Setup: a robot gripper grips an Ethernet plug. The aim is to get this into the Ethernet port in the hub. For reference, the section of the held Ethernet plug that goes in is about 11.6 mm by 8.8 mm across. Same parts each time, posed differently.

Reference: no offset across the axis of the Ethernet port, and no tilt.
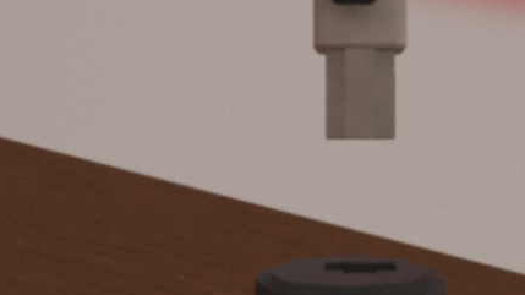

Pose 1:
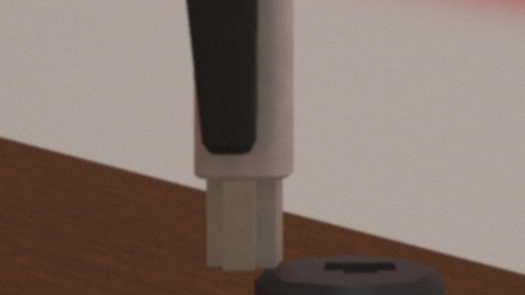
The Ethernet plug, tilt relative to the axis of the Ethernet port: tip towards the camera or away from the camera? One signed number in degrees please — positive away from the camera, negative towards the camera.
+3
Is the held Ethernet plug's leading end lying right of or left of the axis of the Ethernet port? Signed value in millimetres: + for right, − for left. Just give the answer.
-19.4

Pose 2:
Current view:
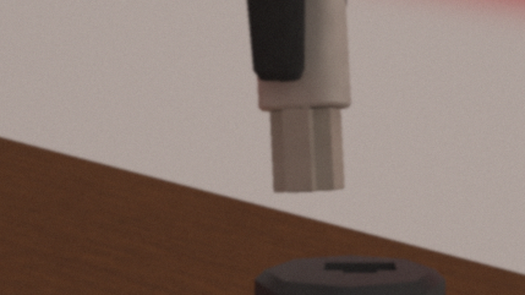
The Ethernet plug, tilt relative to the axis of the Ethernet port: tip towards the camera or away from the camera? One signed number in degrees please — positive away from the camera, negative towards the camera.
-2
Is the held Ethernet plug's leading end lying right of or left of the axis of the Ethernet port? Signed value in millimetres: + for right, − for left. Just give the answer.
-8.9
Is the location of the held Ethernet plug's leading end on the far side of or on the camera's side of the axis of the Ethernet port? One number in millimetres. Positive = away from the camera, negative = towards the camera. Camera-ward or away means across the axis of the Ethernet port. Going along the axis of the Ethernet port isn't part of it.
+9.8

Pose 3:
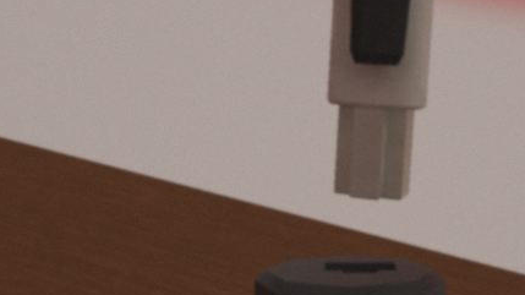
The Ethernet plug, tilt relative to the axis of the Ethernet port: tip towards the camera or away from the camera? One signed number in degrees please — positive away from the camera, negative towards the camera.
+5
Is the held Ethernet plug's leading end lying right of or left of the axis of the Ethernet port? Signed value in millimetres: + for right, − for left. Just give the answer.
+2.0
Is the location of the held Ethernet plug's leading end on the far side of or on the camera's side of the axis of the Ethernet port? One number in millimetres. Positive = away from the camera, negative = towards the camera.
-0.1

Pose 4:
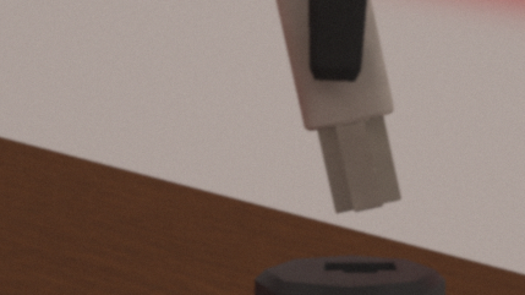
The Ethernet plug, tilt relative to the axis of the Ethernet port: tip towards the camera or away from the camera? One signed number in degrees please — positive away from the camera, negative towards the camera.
+6
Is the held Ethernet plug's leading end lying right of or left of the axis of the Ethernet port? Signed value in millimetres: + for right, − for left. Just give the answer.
+1.5
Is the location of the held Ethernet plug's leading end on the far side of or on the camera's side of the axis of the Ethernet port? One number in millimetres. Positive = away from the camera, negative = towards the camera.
+4.3

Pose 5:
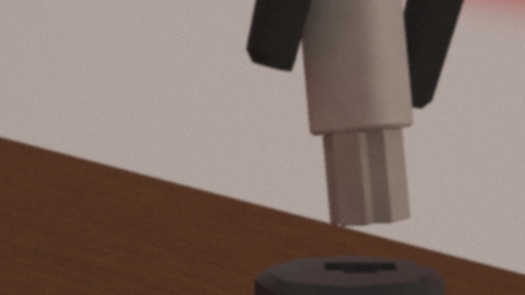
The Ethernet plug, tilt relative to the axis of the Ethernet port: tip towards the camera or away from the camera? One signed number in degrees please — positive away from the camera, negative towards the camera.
-1
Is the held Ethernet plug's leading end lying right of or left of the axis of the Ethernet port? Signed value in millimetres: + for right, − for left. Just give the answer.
+1.8
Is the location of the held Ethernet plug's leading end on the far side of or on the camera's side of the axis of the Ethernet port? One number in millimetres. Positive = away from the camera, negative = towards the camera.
-3.5

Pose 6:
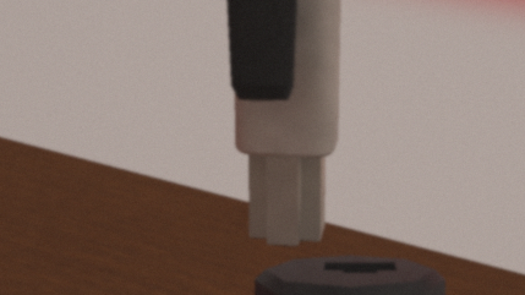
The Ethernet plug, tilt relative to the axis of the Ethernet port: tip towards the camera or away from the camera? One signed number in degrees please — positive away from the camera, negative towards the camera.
+16
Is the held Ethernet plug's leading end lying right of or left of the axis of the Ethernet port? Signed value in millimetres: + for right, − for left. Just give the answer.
-12.1
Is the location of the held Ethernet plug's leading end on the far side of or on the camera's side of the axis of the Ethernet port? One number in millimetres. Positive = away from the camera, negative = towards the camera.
-2.2

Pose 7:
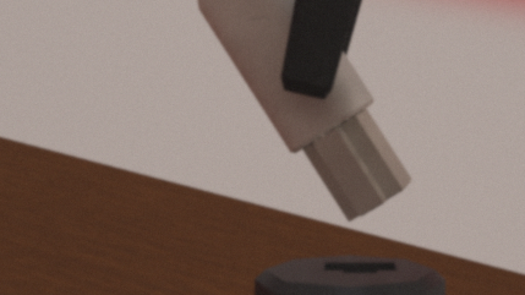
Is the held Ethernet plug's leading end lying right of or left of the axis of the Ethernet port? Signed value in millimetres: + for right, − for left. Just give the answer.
+3.6
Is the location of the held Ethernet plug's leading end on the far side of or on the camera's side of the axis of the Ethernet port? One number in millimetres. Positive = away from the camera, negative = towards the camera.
+2.1
